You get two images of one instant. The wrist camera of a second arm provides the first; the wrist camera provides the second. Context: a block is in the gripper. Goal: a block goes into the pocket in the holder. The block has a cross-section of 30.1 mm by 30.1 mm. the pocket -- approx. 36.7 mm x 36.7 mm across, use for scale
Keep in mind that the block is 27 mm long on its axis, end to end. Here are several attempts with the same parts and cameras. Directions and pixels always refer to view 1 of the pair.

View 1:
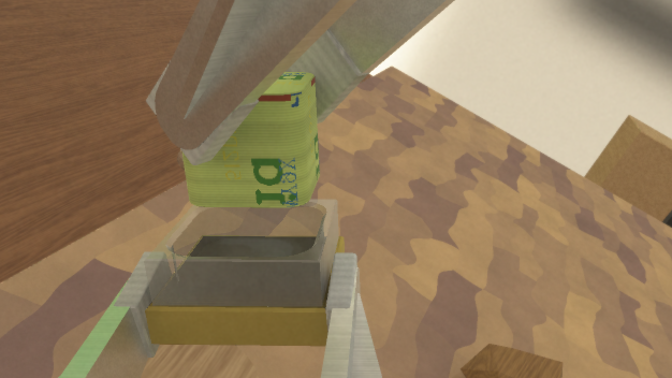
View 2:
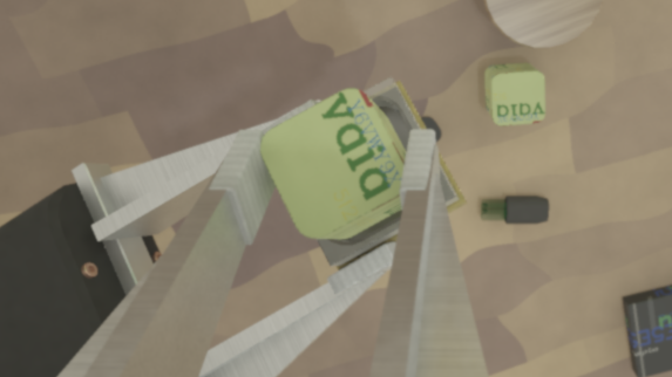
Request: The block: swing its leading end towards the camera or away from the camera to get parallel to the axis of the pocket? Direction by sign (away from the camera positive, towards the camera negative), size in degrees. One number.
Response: 0

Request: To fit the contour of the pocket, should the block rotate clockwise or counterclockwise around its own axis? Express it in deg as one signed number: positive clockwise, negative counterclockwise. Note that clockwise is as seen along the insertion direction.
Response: 0

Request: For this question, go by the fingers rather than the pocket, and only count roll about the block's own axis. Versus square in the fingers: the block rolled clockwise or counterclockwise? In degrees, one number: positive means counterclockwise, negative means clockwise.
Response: 29

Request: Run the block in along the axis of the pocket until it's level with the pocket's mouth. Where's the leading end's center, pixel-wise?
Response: (262,225)

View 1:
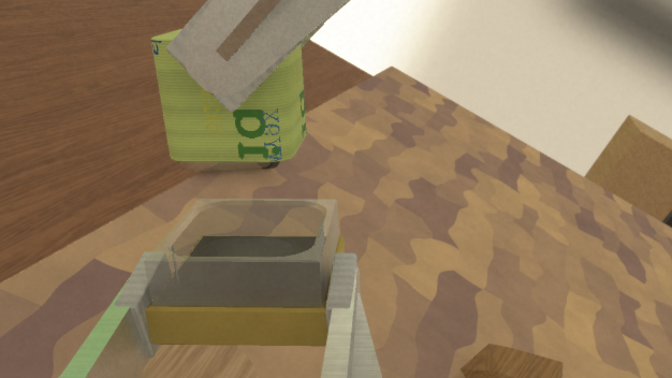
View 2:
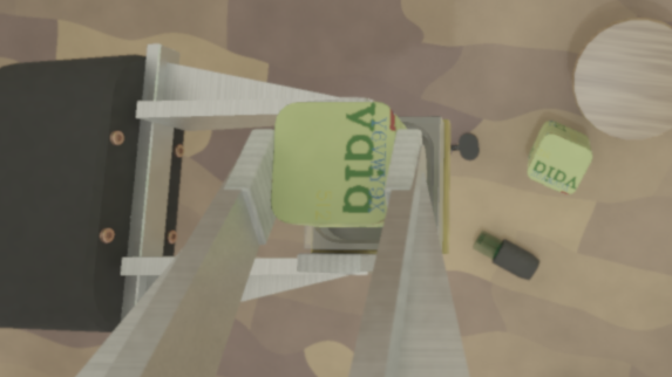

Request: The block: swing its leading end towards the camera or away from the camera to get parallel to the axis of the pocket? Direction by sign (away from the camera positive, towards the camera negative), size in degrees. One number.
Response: 0

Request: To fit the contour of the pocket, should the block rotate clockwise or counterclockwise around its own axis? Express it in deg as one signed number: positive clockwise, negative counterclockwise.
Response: 0

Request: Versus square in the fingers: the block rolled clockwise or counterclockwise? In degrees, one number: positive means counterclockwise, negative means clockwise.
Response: 0

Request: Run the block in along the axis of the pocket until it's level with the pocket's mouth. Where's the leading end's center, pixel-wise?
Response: (251,225)

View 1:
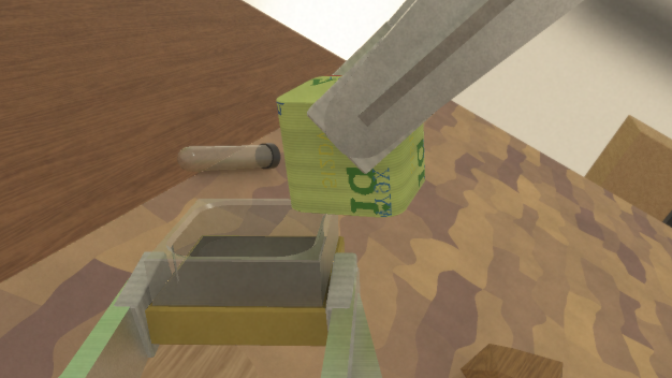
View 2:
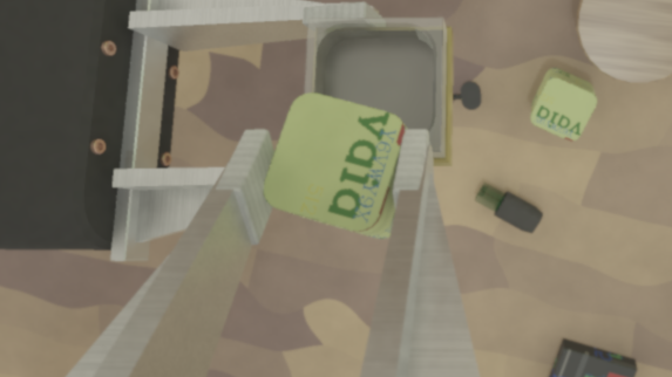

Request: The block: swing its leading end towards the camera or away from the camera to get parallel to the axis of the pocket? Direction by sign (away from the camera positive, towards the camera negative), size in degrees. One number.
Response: -1

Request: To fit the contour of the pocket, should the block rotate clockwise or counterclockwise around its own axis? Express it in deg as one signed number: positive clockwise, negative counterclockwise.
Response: -15

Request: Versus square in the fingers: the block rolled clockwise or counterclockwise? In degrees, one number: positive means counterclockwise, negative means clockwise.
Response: -16

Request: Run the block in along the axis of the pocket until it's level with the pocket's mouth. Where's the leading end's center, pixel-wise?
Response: (361,227)
